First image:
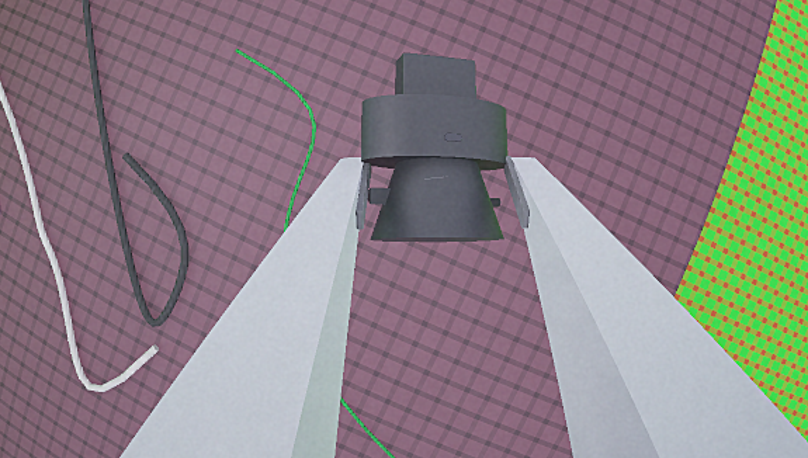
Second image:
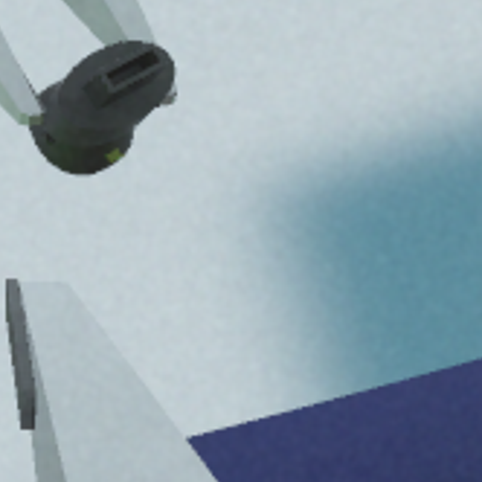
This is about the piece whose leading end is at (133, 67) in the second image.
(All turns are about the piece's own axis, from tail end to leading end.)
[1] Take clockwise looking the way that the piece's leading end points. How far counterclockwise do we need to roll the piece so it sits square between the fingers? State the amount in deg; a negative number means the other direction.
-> 18
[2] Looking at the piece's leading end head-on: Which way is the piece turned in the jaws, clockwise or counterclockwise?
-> counterclockwise
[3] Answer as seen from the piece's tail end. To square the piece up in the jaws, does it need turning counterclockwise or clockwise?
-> counterclockwise
